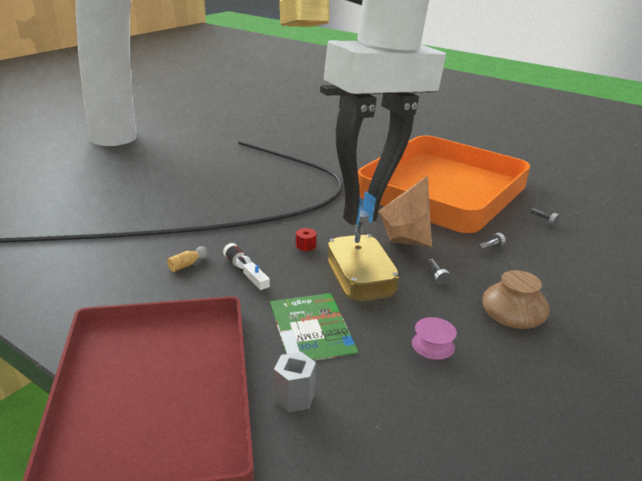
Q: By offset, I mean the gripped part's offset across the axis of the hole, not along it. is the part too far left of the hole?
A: yes
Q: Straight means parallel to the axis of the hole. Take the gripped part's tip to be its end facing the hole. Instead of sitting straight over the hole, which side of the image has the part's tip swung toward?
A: Left
